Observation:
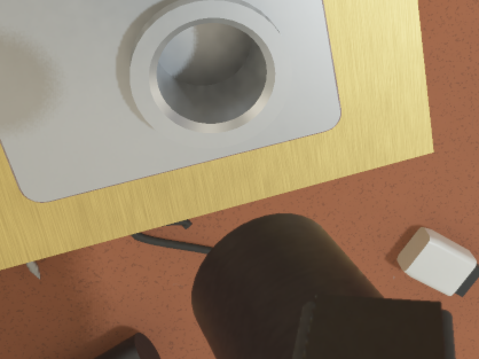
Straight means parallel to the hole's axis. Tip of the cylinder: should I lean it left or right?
Right.

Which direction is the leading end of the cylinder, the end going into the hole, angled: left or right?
left

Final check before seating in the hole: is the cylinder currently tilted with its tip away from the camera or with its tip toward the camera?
It is tilted with its tip 2.6° toward the camera.

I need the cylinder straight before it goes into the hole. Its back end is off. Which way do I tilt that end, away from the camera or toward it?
Toward the camera.

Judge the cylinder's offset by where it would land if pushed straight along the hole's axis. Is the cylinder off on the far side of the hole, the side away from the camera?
Yes

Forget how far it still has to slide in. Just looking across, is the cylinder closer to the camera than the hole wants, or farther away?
farther away
